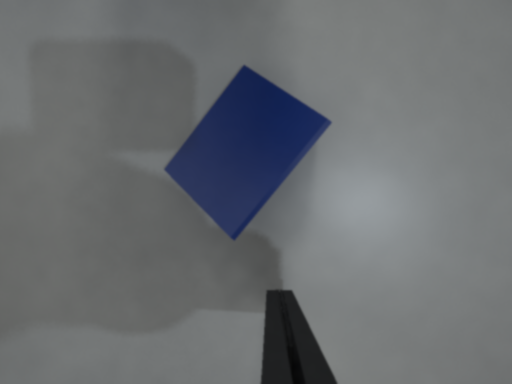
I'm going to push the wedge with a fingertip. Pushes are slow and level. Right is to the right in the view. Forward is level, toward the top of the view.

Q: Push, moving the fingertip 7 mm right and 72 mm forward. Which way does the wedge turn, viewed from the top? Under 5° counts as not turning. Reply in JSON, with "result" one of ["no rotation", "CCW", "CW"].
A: {"result": "CCW"}

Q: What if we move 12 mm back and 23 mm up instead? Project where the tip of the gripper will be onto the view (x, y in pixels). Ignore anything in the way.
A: (283, 369)

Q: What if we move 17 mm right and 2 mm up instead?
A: (317, 307)

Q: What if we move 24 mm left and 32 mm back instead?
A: (226, 370)

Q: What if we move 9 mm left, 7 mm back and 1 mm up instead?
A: (258, 320)
